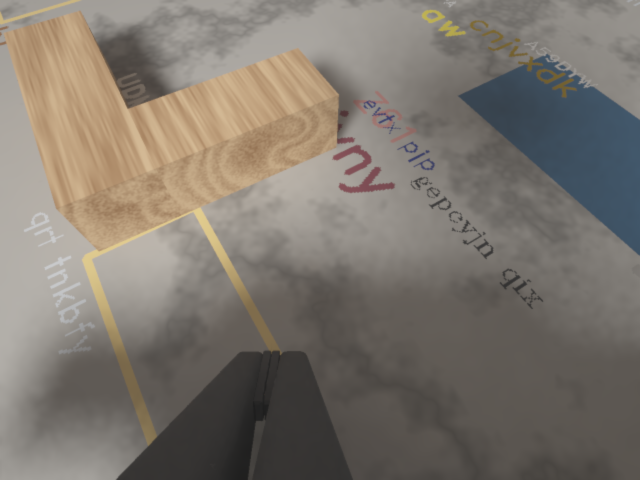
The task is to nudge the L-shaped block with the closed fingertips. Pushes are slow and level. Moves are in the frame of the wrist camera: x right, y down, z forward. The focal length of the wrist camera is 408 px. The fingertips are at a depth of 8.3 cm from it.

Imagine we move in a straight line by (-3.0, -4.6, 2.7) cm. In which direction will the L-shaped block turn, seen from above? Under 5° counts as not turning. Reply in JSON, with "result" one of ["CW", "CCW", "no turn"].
{"result": "no turn"}

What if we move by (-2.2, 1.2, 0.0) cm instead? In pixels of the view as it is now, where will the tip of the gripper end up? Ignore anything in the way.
(162, 417)
